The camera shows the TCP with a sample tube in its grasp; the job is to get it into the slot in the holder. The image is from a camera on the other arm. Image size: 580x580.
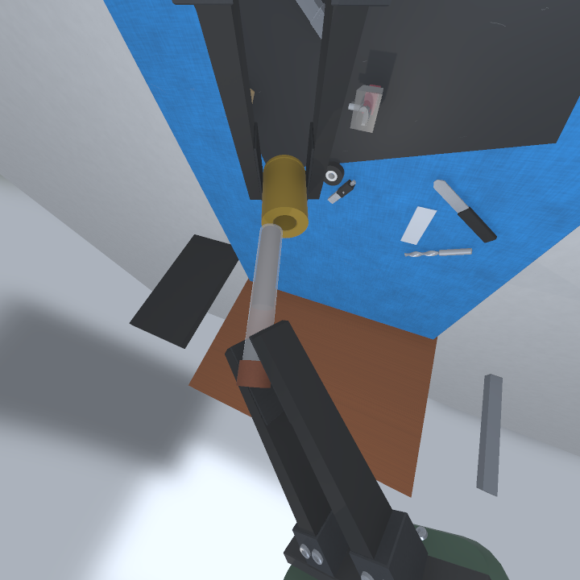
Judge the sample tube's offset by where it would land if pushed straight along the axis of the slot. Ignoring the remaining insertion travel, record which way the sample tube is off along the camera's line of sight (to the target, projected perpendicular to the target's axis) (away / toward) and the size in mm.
Toward, 1.4 mm
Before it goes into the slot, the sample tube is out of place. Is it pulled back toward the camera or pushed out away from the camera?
Pulled back
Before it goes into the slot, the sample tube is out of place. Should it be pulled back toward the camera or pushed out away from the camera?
Pushed out
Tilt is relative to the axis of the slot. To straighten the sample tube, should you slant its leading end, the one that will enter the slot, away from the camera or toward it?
away
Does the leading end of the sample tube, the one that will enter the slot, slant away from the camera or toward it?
toward
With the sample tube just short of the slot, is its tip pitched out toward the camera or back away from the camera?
Out toward the camera
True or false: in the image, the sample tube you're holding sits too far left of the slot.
True
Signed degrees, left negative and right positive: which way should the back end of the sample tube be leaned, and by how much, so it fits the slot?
+5°
